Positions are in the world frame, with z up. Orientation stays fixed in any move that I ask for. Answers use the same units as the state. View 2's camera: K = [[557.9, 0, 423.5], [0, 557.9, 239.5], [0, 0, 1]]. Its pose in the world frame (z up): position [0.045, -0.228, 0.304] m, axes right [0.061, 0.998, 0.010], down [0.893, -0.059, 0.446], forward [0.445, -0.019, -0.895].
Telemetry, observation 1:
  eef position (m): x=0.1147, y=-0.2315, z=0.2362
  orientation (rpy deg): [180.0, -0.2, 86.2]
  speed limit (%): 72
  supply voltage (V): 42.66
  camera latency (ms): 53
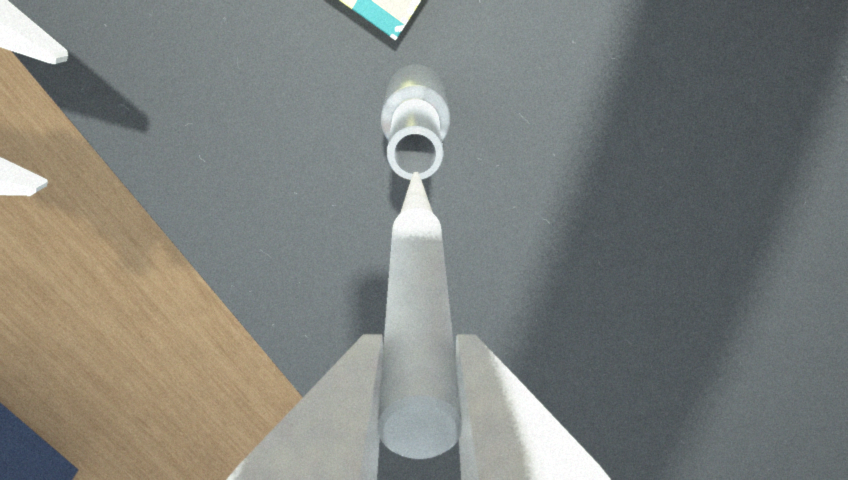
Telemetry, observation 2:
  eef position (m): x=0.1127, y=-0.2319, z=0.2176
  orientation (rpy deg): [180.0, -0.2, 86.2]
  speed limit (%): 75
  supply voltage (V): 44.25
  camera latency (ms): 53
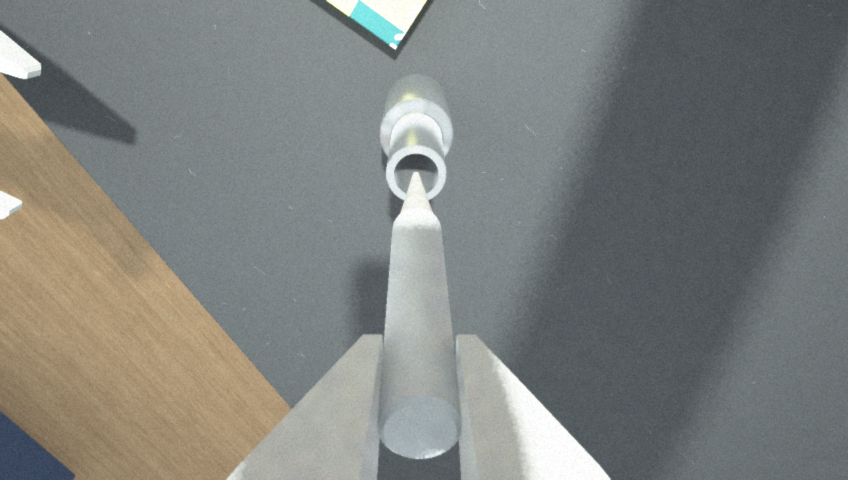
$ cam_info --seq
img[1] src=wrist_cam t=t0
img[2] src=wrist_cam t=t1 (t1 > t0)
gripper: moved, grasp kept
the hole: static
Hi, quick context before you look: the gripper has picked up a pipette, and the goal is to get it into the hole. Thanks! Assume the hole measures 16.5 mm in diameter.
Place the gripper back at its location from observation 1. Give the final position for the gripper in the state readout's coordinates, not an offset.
x=0.1147, y=-0.2315, z=0.2362
